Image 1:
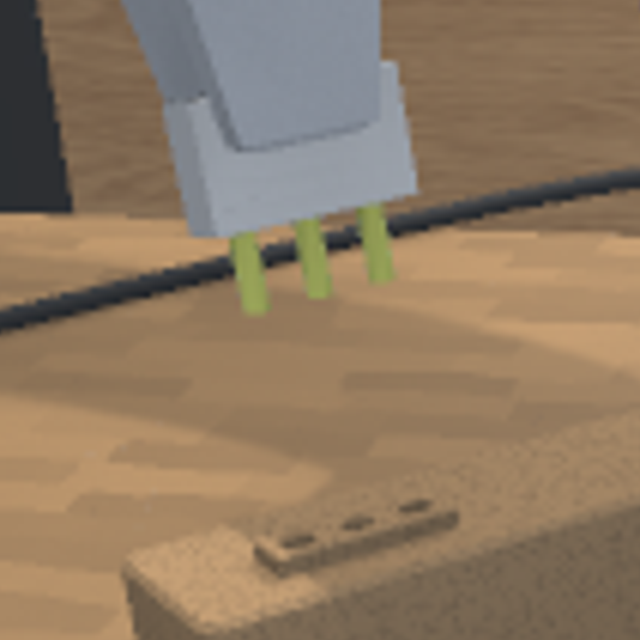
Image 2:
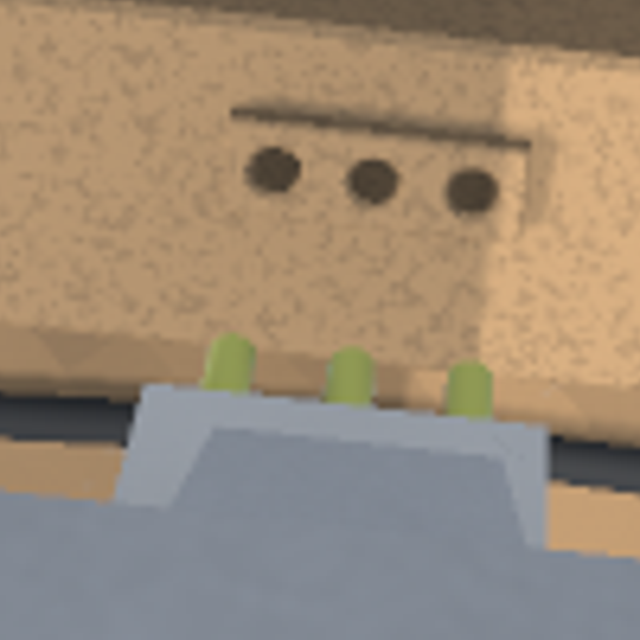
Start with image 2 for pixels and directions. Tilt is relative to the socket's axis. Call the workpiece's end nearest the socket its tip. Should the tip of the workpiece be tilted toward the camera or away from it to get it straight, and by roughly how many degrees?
Away from the camera, 8°

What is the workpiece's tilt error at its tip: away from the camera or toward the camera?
The tip is off by 8° toward the camera.

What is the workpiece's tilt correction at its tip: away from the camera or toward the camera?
The tip needs 8° away from the camera.
